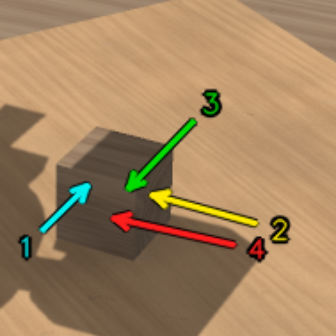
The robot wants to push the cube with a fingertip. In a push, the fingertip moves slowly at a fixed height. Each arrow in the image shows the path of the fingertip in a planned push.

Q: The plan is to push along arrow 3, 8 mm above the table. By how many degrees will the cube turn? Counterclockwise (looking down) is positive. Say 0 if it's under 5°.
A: 0
